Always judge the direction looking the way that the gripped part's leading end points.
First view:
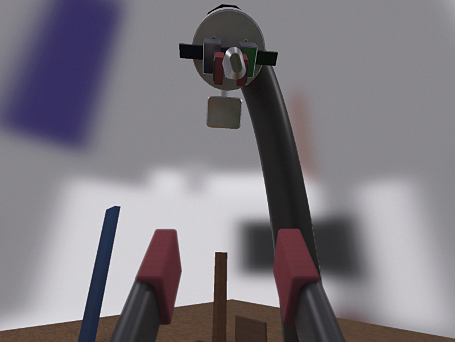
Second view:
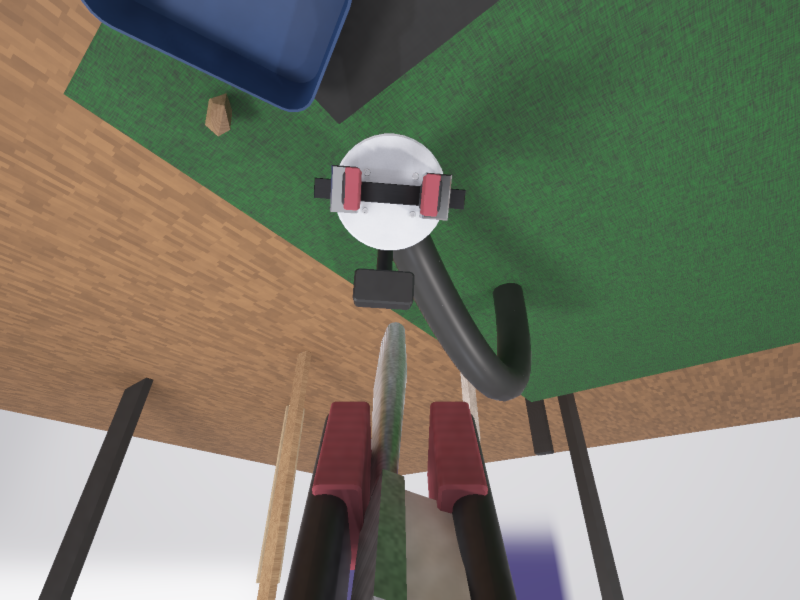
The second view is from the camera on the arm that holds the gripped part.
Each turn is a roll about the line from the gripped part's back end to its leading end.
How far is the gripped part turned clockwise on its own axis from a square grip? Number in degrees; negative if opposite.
21

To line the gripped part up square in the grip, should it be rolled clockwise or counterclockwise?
Counterclockwise
